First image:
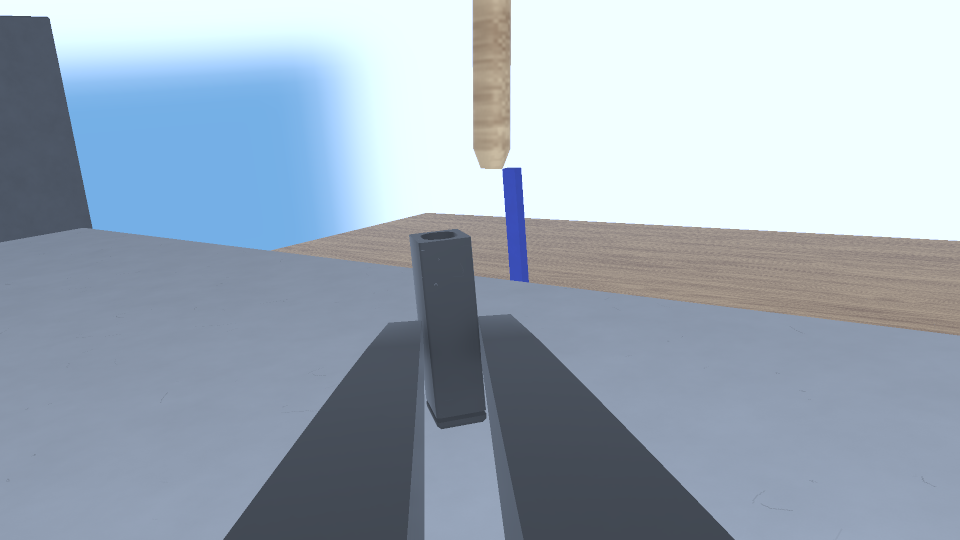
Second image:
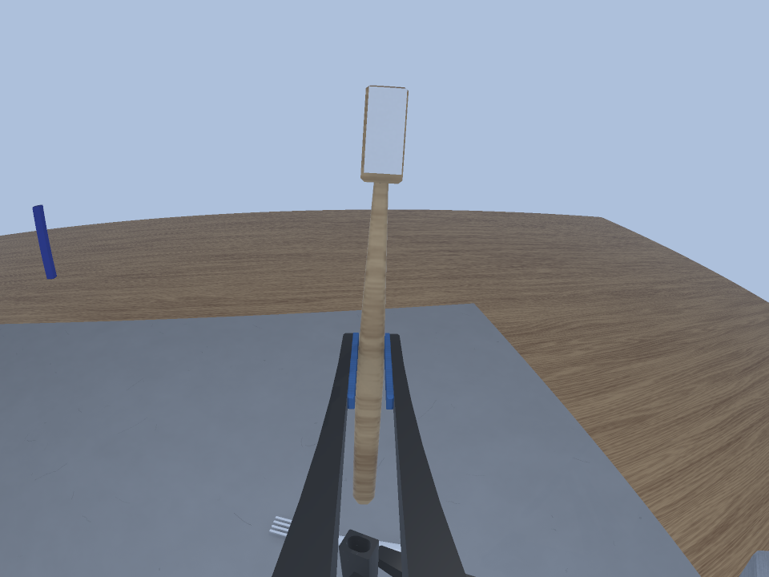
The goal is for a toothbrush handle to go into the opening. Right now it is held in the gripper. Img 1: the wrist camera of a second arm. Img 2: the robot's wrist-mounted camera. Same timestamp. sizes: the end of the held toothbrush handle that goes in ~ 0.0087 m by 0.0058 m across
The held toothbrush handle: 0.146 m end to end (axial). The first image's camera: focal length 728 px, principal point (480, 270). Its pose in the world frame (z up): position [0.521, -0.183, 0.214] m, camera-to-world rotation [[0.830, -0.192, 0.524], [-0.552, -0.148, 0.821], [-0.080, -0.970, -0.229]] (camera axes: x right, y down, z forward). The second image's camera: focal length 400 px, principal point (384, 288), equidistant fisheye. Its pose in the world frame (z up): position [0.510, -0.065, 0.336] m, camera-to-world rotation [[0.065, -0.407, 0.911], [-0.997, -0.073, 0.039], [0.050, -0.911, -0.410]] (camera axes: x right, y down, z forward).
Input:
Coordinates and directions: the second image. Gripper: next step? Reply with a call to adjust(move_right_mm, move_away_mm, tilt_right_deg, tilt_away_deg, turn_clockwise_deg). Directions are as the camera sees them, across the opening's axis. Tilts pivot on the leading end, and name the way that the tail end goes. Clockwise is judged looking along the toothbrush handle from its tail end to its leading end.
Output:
adjust(-2.3, -13.5, -2, -4, 24)

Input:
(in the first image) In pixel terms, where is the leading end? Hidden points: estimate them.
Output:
(491, 168)

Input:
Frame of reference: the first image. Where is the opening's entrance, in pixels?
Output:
(438, 235)

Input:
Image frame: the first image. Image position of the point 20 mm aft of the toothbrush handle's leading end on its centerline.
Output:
(491, 68)

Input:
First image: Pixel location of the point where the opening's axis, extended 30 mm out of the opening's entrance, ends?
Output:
(424, 82)

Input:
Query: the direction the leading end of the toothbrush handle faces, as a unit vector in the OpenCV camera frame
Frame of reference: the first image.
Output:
[0.00, 0.98, 0.19]

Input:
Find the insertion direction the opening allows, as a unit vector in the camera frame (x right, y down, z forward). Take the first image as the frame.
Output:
[0.08, 0.98, 0.20]

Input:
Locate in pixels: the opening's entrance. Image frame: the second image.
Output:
(358, 544)

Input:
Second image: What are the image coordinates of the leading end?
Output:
(363, 501)

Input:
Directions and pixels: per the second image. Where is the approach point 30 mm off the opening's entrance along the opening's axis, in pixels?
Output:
(357, 502)

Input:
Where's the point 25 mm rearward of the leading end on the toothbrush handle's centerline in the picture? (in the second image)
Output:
(365, 457)

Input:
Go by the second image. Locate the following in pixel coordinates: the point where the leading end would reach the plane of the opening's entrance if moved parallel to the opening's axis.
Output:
(363, 517)

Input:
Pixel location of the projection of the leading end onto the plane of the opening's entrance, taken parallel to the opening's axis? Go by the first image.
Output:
(496, 225)
